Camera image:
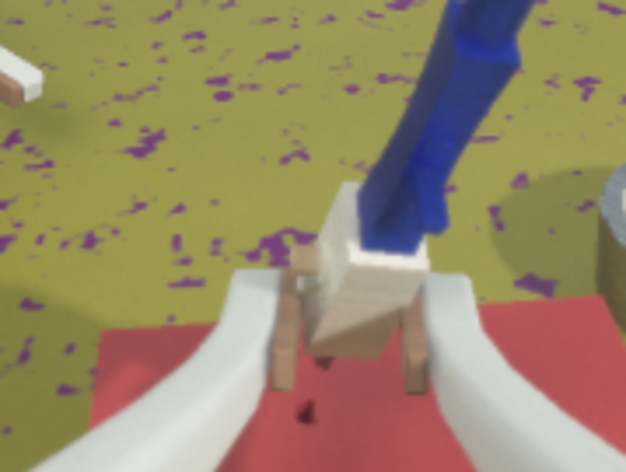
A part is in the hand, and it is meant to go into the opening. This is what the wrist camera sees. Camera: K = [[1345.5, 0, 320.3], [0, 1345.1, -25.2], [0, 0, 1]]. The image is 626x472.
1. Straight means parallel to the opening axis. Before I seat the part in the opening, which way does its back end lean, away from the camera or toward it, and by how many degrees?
Toward the camera, by 23.2 degrees.
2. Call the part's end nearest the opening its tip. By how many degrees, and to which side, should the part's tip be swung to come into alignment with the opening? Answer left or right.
15.4 degrees, right
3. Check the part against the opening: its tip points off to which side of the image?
Left
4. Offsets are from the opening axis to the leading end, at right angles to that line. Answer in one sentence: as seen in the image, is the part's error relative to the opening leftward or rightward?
Its error is rightward.
